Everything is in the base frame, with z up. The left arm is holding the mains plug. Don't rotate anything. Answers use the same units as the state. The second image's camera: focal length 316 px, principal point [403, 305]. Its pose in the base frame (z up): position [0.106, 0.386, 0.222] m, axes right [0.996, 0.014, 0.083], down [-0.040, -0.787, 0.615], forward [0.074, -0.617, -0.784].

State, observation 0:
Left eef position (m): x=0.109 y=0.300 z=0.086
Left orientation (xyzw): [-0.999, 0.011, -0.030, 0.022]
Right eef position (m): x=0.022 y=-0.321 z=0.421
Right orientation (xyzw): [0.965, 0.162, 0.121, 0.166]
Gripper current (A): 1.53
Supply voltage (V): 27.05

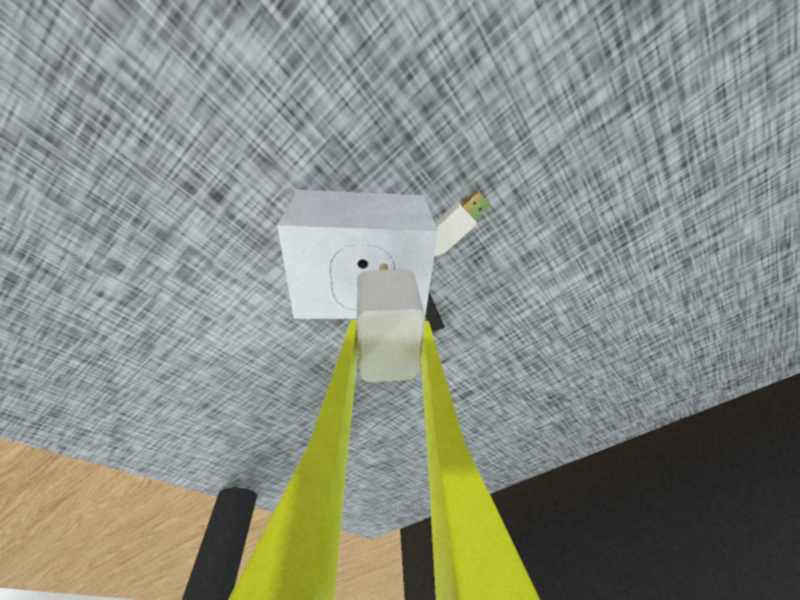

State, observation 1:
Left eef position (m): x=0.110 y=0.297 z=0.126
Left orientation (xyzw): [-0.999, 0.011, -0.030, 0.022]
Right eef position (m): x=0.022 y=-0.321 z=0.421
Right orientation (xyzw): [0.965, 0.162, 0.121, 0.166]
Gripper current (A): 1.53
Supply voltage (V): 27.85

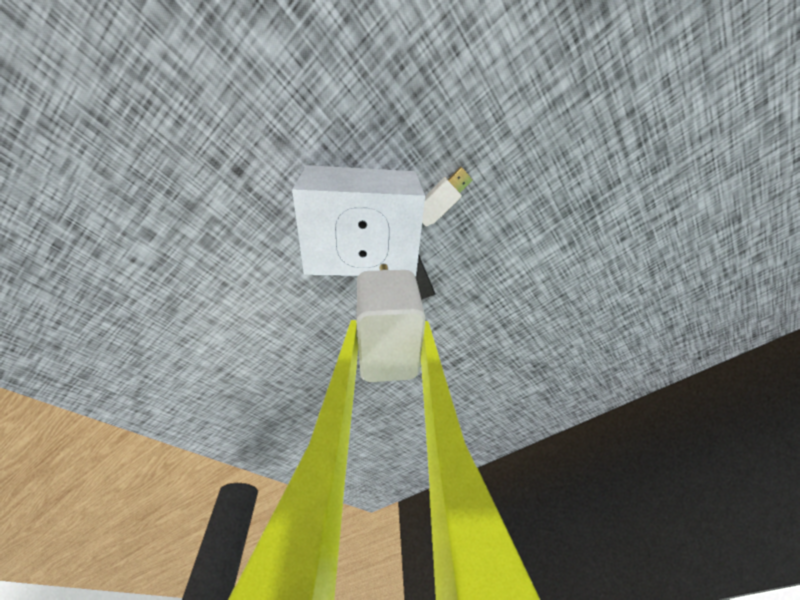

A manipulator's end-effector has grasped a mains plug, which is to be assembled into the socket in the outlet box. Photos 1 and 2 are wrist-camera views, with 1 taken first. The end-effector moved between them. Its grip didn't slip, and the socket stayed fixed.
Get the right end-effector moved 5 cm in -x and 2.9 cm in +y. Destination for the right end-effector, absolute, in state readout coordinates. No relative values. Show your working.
Now at x=0.022 y=-0.321 z=0.421
Move by x=-0.050 y=0.029 z=0.000
x: 0.022 - 0.050 = -0.028
y: -0.321 + 0.029 = -0.292
z: 0.421 + 0.000 = 0.421
Final answer: x=-0.028 y=-0.292 z=0.421

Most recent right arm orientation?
[0.965, 0.162, 0.121, 0.166]
